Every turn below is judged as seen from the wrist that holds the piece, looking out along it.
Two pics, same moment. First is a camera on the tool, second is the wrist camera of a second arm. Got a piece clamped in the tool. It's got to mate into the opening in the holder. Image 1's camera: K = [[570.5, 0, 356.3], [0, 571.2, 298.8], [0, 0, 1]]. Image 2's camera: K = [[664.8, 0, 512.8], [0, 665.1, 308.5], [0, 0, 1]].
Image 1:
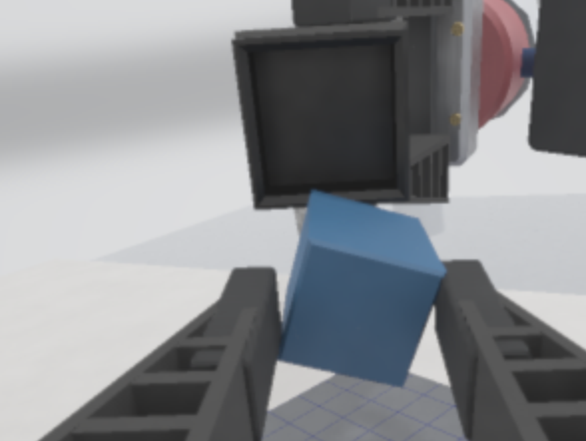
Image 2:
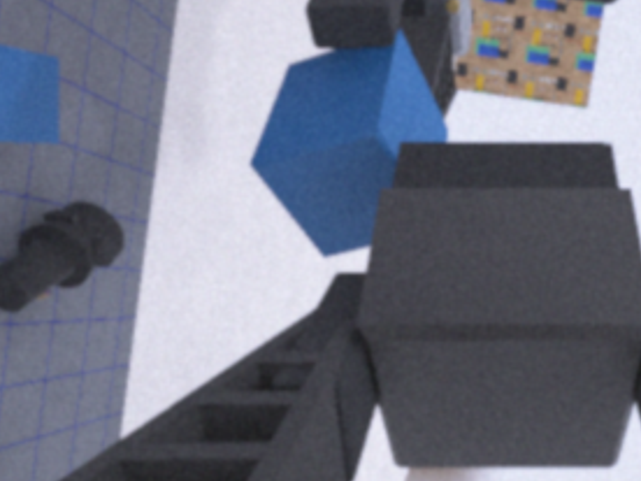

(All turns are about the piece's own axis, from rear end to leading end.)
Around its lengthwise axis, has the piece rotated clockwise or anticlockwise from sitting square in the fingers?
clockwise

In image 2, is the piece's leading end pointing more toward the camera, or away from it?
toward
